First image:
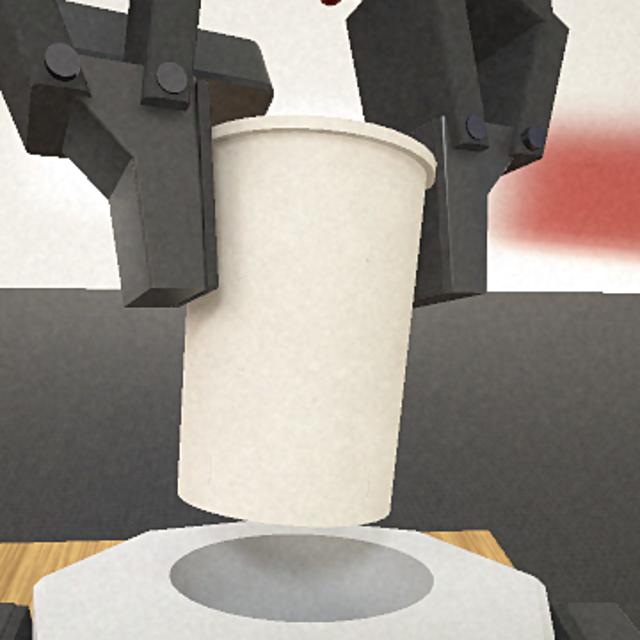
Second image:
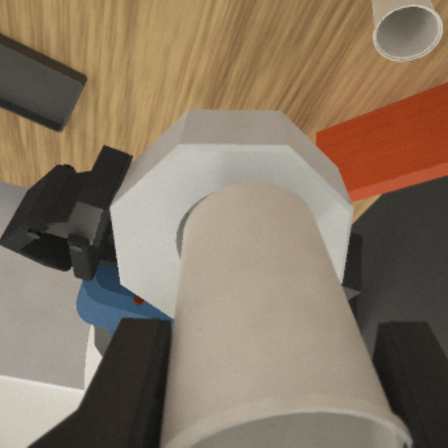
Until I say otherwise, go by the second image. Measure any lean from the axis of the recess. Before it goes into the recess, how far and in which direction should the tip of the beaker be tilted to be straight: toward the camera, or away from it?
3° away from the camera
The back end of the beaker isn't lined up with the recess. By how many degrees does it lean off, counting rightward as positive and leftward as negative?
+4°
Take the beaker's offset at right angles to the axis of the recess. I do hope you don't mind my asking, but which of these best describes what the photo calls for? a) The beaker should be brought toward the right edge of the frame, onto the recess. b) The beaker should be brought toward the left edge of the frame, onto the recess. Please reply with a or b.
b
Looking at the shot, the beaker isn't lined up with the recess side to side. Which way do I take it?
Left
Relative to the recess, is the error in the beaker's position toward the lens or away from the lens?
Toward the lens
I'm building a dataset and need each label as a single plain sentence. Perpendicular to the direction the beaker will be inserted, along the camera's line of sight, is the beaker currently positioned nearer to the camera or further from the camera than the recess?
It is positioned nearer to the camera.
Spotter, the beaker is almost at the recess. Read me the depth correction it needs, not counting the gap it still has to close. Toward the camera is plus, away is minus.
-10.4 mm
